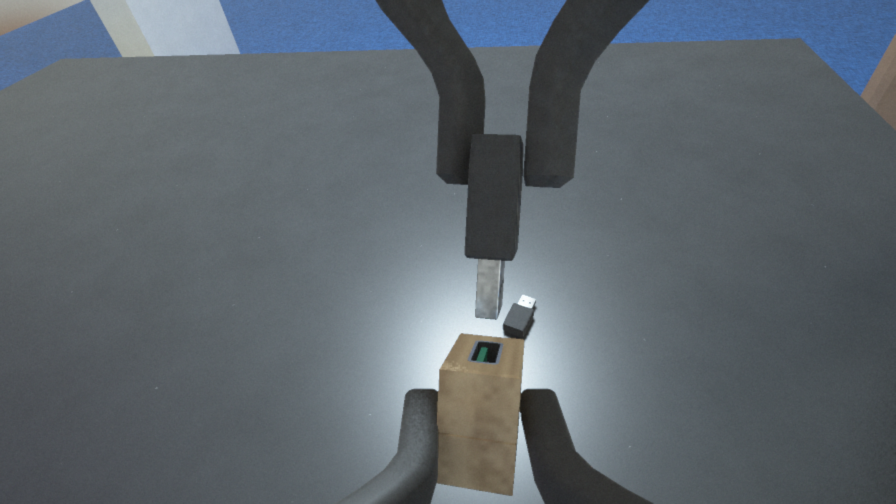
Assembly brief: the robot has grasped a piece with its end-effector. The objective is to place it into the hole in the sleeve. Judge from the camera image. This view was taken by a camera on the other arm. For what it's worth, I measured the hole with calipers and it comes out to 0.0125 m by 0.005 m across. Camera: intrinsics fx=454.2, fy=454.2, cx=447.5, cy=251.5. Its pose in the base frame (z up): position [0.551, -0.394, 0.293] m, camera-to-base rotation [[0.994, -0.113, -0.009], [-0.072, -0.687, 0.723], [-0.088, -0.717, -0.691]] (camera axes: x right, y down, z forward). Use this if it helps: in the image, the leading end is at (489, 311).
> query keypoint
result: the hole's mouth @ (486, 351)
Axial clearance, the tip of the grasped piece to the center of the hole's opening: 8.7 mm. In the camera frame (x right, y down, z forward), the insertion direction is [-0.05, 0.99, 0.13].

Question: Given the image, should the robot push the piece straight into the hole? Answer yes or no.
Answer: Yes. It's lined up and straight, so guide it straight in.

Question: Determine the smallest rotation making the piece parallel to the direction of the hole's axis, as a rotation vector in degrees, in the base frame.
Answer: [0, 0, 0]

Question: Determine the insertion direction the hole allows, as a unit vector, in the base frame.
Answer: [-0.16, -0.58, -0.80]

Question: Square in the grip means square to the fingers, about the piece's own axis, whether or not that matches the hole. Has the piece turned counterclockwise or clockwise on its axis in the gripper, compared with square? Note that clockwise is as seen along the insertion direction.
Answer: counterclockwise
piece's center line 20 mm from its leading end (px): (495, 215)
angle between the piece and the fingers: 0°
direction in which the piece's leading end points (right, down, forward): [-0.05, 0.99, 0.13]
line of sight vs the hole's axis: 71°
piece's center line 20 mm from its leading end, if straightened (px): (495, 215)
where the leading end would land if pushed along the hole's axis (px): (486, 352)
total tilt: 0°
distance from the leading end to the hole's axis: 0.2 mm
